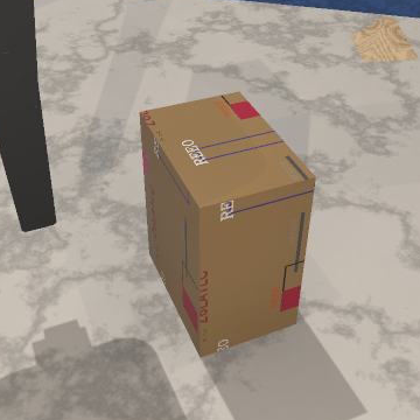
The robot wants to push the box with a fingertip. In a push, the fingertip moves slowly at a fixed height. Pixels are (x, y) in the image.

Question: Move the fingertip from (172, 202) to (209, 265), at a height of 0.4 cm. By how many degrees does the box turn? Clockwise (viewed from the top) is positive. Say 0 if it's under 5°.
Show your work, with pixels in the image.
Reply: In the image, it goes mostly down.
The center of mass is at (220, 221). Projected to the push's height, it's at (218, 280).
The push's line passes through the center of mass.
Pushing down, through the center of mass, slides it with almost no turn.
Answer: 0
